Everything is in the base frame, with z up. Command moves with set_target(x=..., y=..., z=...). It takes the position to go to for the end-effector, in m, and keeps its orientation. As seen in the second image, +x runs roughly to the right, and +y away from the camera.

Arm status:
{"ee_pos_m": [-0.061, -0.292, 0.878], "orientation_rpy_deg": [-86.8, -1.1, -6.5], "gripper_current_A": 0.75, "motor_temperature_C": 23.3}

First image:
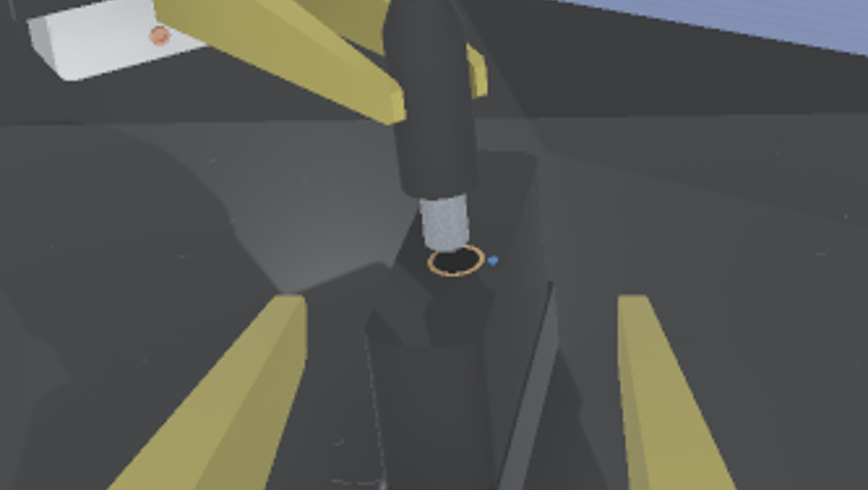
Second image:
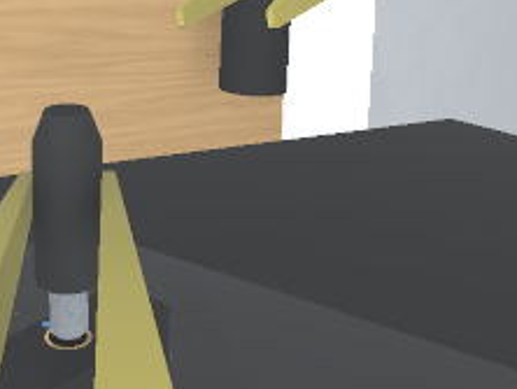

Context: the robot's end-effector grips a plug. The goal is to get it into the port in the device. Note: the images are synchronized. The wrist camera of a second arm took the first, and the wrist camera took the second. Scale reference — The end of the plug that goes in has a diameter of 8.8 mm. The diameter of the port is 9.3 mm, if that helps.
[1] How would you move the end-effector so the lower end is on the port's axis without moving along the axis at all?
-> set_target(x=-0.061, y=-0.290, z=0.878)
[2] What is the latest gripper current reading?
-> 0.75 A
